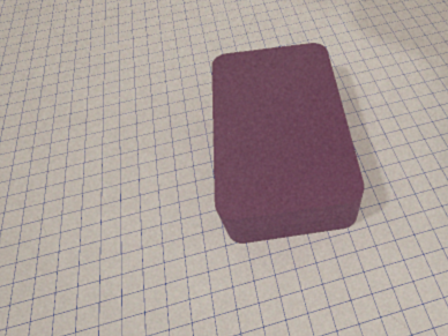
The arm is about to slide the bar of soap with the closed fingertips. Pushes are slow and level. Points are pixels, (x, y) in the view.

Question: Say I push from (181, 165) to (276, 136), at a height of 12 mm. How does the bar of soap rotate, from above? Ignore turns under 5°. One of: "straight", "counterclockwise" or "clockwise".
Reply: straight

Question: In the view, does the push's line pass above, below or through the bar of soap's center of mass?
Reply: Through it

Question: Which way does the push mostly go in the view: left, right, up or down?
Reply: right
